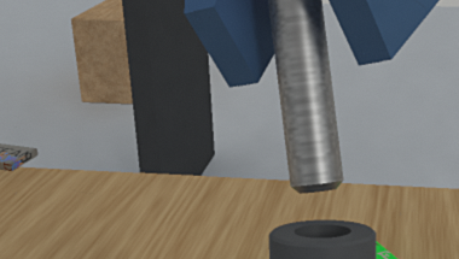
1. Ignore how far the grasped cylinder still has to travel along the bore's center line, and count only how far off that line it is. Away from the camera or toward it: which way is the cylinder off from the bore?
toward
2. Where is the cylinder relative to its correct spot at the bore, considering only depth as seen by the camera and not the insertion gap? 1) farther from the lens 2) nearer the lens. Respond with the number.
2
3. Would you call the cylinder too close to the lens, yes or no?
Yes
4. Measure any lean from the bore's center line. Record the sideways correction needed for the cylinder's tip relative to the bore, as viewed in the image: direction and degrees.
Left, 6°
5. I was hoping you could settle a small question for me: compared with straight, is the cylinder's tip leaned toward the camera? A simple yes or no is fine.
Yes
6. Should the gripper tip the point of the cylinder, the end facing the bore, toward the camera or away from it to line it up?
Away from it
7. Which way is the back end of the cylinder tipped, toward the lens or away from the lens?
Away from the lens
